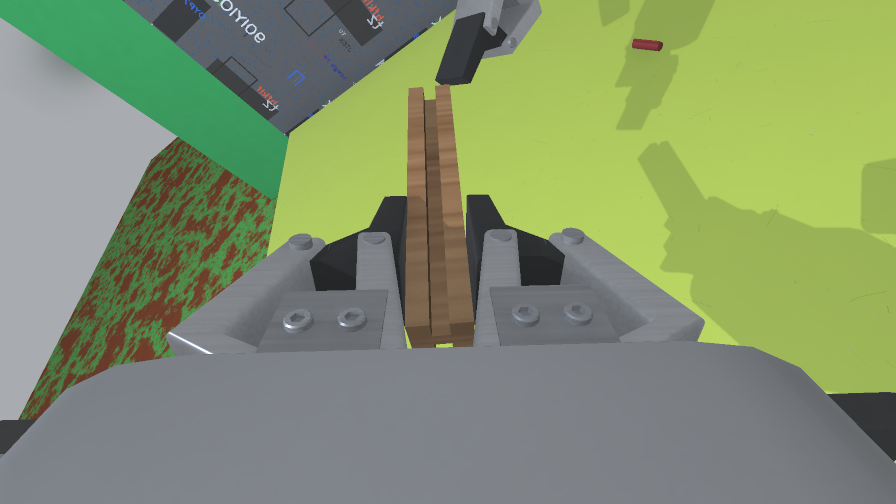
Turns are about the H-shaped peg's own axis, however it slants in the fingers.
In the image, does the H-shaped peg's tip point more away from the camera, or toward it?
away
